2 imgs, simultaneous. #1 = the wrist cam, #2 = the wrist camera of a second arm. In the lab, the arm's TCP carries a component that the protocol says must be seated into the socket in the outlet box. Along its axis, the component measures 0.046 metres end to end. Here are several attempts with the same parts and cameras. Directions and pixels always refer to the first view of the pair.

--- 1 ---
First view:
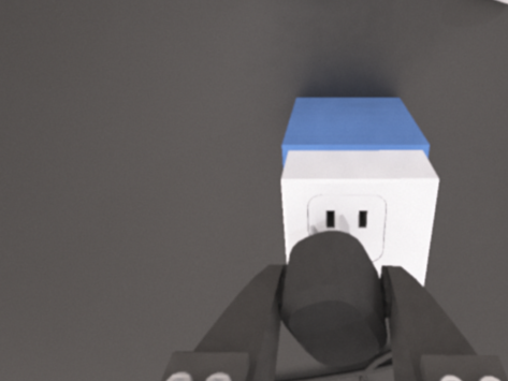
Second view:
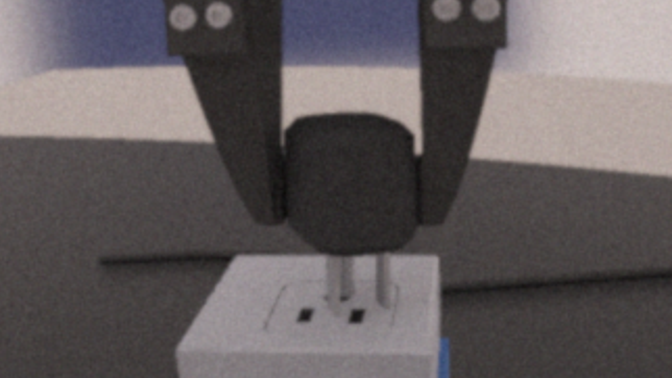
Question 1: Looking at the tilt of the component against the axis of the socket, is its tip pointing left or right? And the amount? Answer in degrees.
1 deg right

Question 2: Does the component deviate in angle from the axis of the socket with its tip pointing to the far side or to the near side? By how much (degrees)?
4 deg to the near side

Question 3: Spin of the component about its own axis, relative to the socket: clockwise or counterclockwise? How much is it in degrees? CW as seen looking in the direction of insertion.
25 deg counterclockwise

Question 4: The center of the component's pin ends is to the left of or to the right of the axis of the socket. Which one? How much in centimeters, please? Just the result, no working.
0.5 cm left

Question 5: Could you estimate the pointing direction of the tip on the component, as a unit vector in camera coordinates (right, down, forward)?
[0.02, -0.51, 0.86]

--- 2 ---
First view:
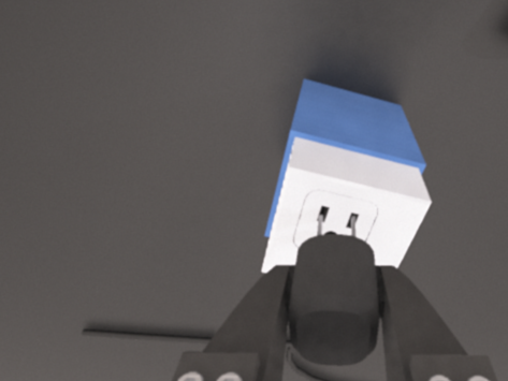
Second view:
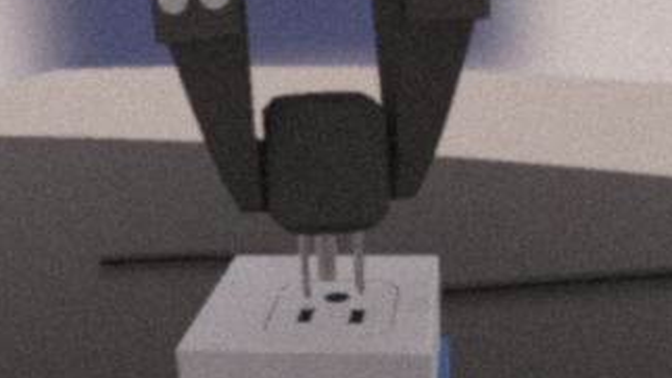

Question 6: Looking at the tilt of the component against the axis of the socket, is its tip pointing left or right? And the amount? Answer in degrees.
1 deg right

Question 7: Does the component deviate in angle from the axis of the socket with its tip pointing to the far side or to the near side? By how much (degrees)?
6 deg to the near side

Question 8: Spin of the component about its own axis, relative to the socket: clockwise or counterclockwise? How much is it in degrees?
16 deg counterclockwise

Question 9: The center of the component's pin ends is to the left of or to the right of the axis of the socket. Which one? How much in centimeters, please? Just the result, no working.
0.1 cm right

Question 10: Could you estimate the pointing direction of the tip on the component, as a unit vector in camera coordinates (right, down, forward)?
[0.04, -0.59, 0.81]

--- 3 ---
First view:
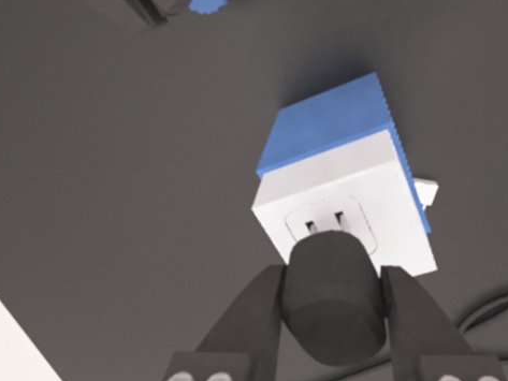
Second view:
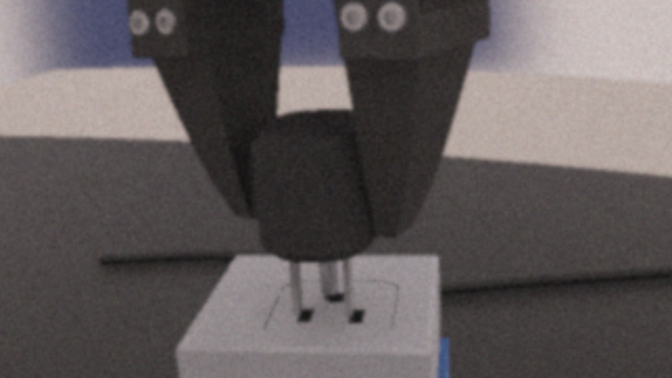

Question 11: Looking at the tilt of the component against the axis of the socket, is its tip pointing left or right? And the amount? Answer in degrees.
0 deg

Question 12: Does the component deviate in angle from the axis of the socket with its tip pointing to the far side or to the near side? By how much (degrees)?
0 deg

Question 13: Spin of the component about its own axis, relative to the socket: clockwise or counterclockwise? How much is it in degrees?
1 deg counterclockwise

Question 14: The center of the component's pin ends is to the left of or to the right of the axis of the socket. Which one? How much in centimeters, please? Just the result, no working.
0.1 cm right

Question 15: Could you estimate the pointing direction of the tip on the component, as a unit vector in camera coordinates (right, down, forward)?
[0.02, -0.50, 0.87]

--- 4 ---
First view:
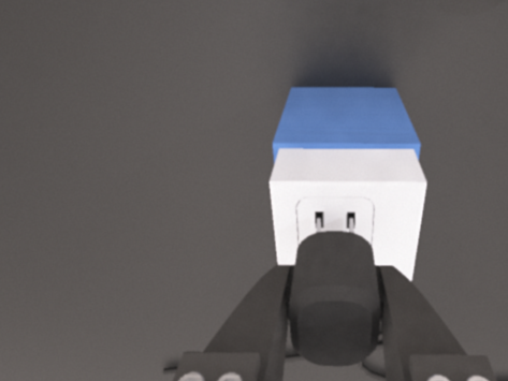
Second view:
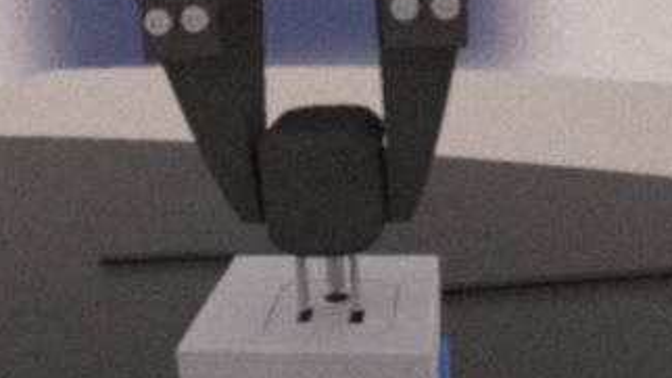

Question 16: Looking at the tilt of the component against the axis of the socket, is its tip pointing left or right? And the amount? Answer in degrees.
0 deg

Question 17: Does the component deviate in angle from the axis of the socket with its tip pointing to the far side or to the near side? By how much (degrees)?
0 deg

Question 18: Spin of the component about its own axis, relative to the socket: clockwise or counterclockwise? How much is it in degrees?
0 deg

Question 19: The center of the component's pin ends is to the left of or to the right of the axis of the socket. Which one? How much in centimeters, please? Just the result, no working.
0.0 cm

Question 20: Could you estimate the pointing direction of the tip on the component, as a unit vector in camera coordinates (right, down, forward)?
[0.02, -0.51, 0.86]

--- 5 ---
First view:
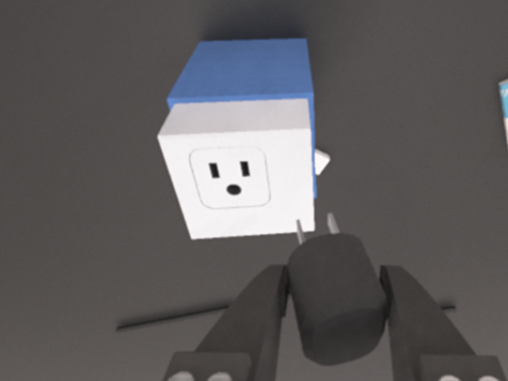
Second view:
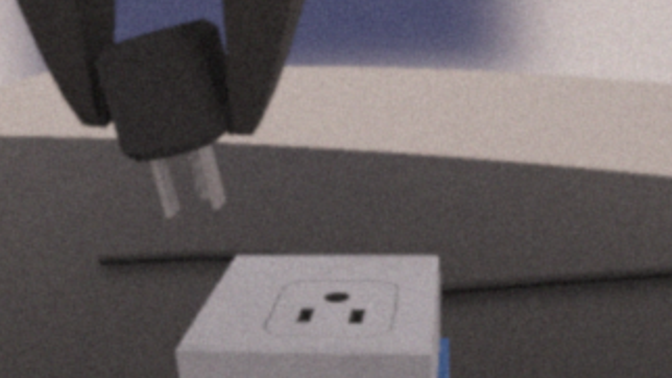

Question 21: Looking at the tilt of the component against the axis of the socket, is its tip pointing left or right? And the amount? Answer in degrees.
9 deg left

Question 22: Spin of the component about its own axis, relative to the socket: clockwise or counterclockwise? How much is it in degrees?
0 deg

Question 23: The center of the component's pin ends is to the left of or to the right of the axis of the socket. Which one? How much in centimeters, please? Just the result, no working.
3.5 cm right

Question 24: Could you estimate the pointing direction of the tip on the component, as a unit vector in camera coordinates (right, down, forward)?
[-0.26, -0.59, 0.77]
